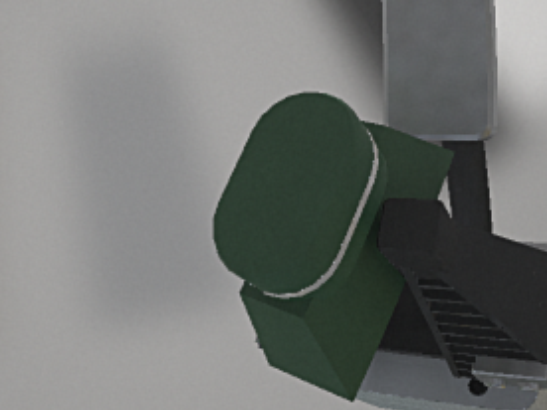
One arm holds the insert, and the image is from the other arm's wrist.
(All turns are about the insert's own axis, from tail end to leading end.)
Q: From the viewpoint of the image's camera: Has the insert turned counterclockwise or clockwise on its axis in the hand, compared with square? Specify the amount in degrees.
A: clockwise, 12.6°
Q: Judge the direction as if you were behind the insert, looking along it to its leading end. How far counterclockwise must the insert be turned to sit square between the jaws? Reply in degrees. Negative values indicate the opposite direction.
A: -12.6
